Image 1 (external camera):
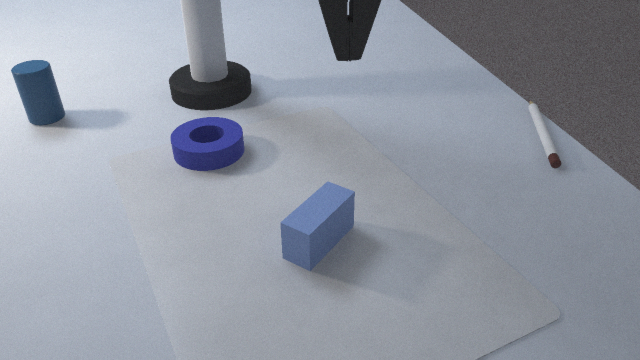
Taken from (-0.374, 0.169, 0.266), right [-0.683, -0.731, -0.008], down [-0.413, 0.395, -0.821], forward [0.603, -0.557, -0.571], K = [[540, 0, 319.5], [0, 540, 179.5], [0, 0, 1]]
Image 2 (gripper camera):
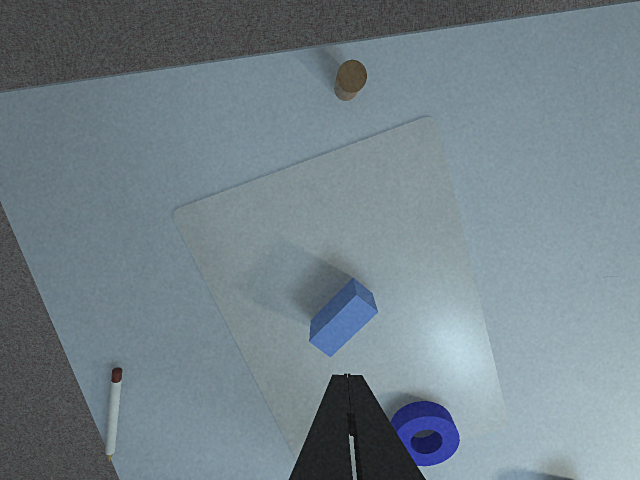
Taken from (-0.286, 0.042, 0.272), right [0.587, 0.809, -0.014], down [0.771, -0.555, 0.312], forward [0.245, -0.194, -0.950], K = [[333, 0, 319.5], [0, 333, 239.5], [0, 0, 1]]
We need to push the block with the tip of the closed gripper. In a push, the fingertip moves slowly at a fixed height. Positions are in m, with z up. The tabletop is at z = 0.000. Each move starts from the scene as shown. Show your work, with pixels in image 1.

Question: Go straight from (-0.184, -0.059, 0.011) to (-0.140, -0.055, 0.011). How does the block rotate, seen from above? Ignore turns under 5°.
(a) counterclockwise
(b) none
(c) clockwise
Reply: Center of mass: (319, 224)
Path: (373, 238) to (326, 212)
Looking along the push, its line passes 0.020 m right of the center of mass.
Pushing on the right turns it counterclockwise.
Answer: a

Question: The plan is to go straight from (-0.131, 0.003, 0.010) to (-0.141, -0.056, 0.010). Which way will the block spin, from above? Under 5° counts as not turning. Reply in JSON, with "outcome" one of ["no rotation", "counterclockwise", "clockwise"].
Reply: Center of mass: (319, 224)
Path: (259, 242) to (329, 213)
Looking along the push, its line passes 0.013 m left of the center of mass.
Pushing on the left turns it clockwise.
Answer: {"outcome": "clockwise"}

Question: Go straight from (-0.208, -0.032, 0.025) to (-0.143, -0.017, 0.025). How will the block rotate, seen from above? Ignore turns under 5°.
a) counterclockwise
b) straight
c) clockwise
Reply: Center of mass: (319, 224)
Path: (374, 257) to (290, 221)
Looking along the push, its line passes 0.017 m left of the center of mass.
Pushing on the left turns it clockwise.
Answer: c

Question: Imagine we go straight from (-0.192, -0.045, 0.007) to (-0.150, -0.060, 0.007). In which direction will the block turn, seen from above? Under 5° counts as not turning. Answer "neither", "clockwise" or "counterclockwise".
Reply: Center of mass: (319, 224)
Path: (368, 256) to (341, 219)
Looking along the push, its line passes 0.022 m right of the center of mass.
Pushing on the right turns it counterclockwise.
Answer: counterclockwise
